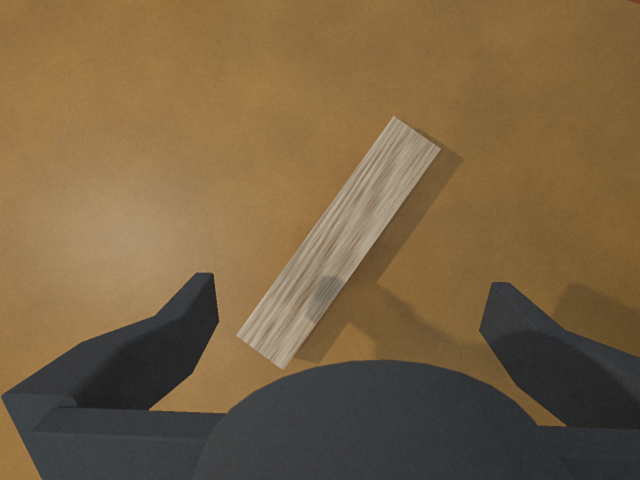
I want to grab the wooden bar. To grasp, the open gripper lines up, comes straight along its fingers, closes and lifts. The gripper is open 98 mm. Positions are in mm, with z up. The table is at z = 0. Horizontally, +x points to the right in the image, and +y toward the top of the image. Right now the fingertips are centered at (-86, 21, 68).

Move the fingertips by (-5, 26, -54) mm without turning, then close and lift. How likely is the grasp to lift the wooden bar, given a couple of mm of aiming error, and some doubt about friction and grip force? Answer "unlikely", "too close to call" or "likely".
too close to call

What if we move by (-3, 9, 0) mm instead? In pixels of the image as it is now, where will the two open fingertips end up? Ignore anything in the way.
(208, 273) and (475, 281)

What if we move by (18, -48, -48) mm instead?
(283, 379) and (475, 386)
